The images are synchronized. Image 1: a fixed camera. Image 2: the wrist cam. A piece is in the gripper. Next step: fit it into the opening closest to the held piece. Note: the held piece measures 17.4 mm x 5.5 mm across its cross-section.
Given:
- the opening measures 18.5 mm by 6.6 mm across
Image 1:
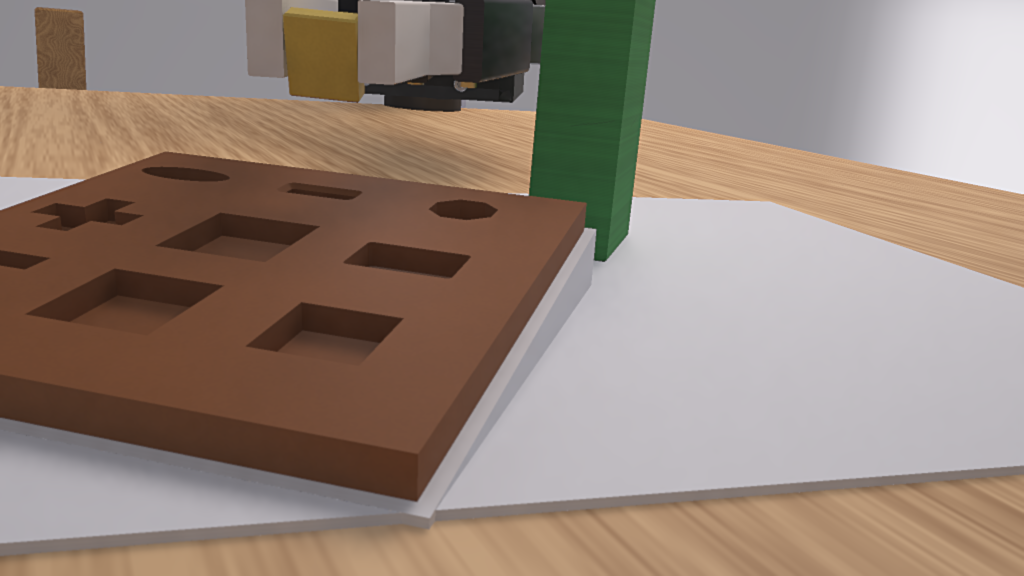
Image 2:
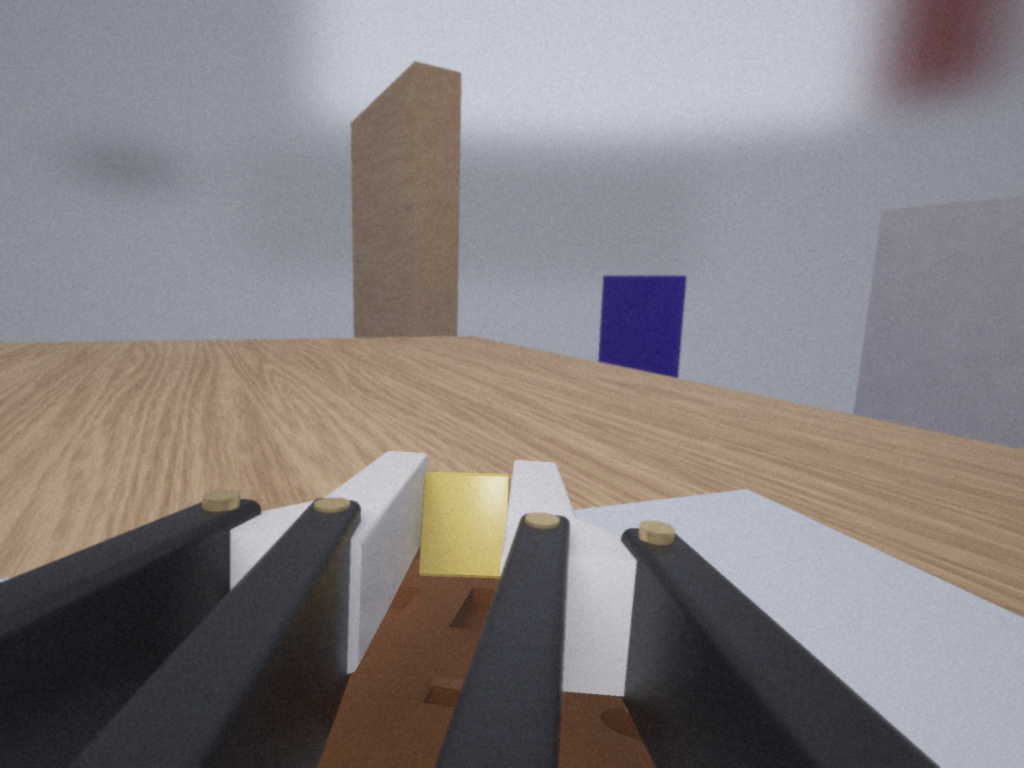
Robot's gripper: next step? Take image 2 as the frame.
Tilt the piece's rear end 13° toward the camera, pivoting on its leading end. Turn it 8° clockwise, as seen from its rear end. Move the piece 3 mm right and 1 mm toward the camera. Then guide it straight in.
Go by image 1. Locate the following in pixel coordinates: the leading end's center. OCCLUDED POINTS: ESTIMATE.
(327, 95)
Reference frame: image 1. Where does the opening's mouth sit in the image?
(319, 191)
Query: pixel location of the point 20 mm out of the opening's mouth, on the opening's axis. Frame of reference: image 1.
(317, 112)
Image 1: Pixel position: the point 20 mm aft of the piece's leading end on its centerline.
(322, 14)
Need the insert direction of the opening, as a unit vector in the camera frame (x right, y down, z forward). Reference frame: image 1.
[-0.05, 0.93, 0.37]
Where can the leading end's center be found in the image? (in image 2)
(464, 575)
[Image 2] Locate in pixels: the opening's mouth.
(471, 695)
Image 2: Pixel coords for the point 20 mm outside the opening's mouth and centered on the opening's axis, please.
(476, 599)
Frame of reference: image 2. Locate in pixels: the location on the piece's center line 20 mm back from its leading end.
(468, 474)
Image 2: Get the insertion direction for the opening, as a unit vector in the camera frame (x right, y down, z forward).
[-0.05, 1.00, 0.05]
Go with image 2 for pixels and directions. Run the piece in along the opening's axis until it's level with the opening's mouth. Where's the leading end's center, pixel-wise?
(458, 693)
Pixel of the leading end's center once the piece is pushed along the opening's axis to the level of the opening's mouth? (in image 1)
(329, 192)
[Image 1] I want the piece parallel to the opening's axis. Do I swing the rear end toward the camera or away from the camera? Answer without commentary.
Away
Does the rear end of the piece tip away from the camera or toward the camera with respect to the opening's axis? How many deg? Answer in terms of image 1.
Toward, 13°
